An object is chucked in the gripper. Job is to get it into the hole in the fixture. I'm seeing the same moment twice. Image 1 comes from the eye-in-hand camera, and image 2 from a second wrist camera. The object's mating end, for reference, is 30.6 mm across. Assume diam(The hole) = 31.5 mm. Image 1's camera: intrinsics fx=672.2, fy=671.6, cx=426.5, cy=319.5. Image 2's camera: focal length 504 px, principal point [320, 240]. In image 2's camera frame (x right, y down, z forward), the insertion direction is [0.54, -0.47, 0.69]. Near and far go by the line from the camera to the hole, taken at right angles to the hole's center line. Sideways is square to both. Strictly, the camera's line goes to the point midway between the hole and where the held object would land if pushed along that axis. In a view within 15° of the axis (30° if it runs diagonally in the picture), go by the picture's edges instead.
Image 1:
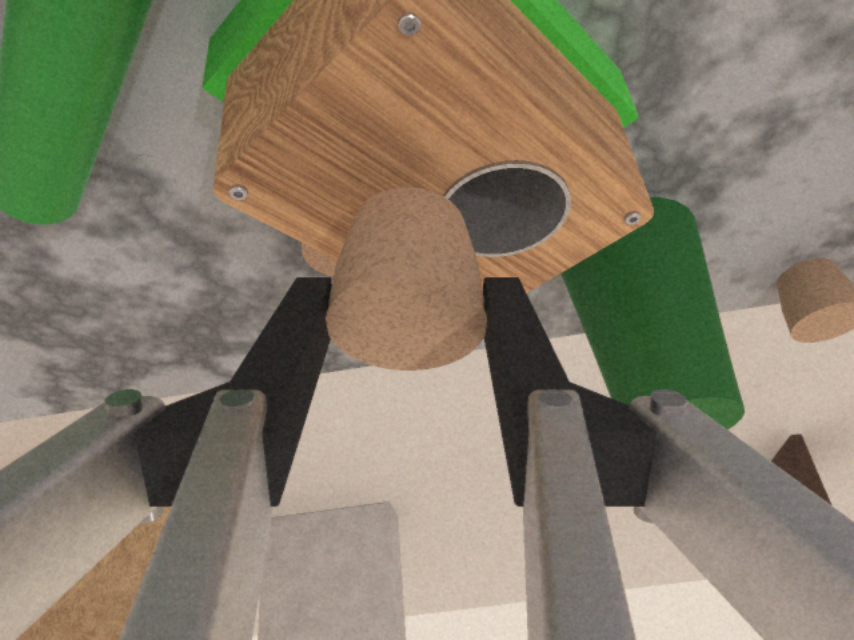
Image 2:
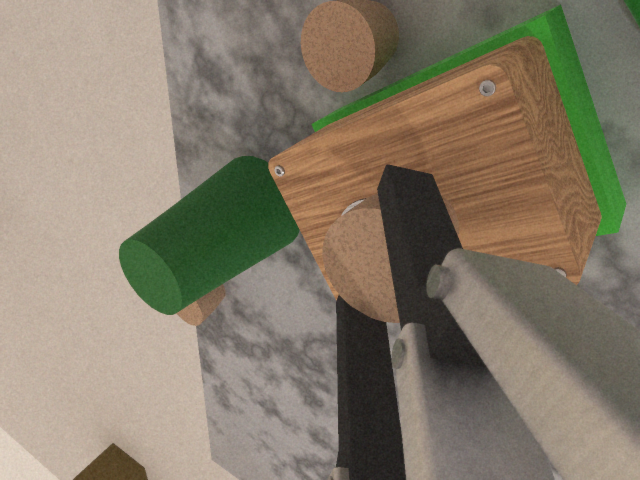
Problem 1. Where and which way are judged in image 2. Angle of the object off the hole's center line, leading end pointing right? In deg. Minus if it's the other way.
-1
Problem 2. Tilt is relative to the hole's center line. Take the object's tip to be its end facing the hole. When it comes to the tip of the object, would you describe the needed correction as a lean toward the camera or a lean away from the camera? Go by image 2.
Toward
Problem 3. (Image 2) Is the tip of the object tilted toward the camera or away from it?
away
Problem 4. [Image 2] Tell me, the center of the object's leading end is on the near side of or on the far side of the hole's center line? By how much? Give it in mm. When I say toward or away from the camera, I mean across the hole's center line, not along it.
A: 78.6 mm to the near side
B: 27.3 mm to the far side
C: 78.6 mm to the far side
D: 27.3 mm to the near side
D
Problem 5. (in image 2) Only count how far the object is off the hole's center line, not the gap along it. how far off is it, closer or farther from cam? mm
closer, 27.3 mm
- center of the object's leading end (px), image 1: [408, 229]
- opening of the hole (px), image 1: [503, 214]
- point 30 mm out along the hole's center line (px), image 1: [523, 311]
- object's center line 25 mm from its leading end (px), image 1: [406, 318]
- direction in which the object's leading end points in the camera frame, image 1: [0.00, -0.80, 0.60]
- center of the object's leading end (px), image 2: [415, 223]
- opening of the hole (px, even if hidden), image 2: [379, 243]
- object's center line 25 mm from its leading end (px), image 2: [382, 264]
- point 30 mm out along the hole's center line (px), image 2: [334, 290]
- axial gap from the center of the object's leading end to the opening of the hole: 13.7 mm
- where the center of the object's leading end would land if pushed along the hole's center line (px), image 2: [433, 203]
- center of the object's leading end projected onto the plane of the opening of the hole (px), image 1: [404, 186]
